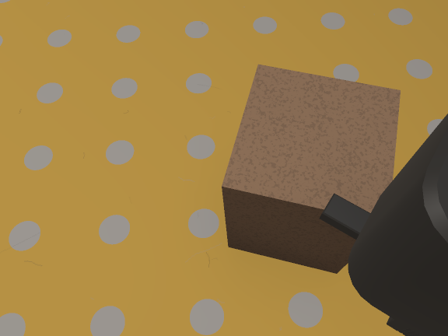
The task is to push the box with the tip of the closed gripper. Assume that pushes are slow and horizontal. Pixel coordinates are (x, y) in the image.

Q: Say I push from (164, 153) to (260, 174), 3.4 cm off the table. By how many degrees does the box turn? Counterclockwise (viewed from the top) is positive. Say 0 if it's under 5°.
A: 0
